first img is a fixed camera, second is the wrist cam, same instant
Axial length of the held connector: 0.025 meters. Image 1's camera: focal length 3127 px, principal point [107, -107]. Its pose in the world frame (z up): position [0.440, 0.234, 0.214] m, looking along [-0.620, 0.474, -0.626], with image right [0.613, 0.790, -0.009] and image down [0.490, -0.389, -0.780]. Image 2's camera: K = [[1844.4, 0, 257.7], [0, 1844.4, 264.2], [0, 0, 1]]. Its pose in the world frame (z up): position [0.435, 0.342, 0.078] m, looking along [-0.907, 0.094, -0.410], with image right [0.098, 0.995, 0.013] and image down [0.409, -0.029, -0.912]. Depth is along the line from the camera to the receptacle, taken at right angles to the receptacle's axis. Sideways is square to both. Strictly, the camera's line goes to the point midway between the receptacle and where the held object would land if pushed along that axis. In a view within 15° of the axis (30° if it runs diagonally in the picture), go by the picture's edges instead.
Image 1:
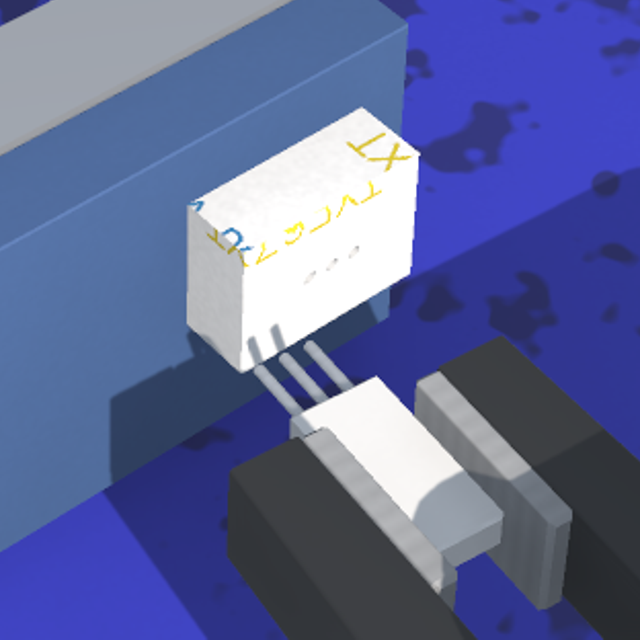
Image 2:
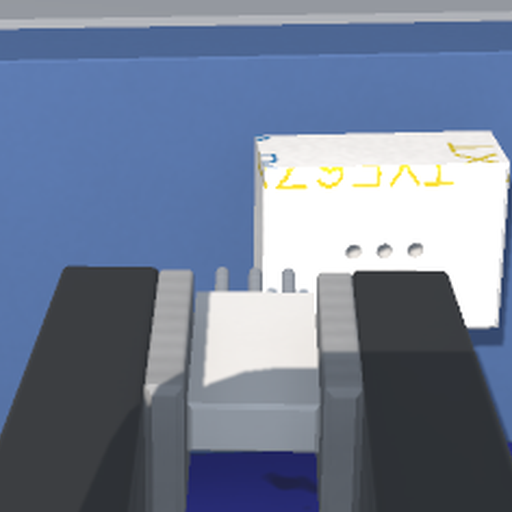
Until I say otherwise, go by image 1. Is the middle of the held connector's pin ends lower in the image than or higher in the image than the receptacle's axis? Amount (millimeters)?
lower, 8.6 mm

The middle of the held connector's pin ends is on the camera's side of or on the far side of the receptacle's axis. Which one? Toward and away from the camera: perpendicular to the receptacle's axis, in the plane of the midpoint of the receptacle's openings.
camera's side

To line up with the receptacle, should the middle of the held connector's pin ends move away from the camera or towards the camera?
away

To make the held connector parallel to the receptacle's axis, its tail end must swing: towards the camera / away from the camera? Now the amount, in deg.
away, 3°

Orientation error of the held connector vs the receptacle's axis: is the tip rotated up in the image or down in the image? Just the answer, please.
up
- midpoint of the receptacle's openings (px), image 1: [333, 265]
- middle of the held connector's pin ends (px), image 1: [283, 357]
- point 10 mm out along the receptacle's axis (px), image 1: [410, 332]
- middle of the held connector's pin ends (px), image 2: [255, 273]
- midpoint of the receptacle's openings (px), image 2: [385, 252]
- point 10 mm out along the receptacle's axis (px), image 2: [406, 305]
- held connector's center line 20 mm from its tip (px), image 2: [253, 396]
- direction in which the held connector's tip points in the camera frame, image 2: [0.00, -0.41, 0.91]
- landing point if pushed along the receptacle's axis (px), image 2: [247, 239]
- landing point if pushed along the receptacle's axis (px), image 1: [234, 312]

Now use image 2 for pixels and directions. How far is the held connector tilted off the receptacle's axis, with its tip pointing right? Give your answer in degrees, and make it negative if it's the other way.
+6

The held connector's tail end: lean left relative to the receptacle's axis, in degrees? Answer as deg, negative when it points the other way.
+6
